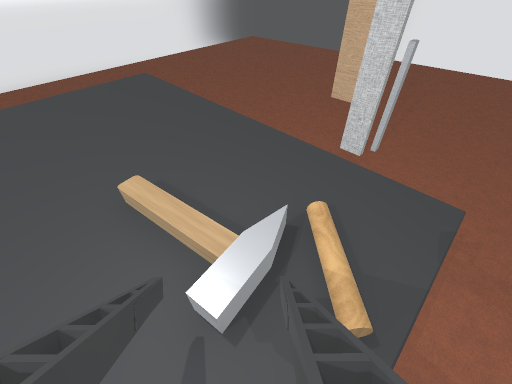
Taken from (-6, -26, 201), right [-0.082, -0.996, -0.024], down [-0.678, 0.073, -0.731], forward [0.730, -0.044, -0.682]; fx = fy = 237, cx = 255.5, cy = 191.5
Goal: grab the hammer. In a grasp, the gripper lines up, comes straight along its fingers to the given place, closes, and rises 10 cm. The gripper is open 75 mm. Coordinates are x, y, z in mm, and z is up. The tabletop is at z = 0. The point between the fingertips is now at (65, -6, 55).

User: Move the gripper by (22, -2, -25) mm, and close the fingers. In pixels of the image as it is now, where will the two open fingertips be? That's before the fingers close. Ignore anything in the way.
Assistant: (180, 274) and (277, 273)

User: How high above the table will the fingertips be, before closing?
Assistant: 30 mm

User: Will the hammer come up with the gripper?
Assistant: No.

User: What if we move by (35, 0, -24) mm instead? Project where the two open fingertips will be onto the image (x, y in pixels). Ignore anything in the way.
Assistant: (180, 258) and (272, 257)

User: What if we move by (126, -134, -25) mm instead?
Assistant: (313, 178) and (380, 177)

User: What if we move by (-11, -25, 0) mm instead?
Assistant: (201, 302) and (324, 301)

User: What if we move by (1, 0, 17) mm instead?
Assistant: (155, 272) and (281, 270)
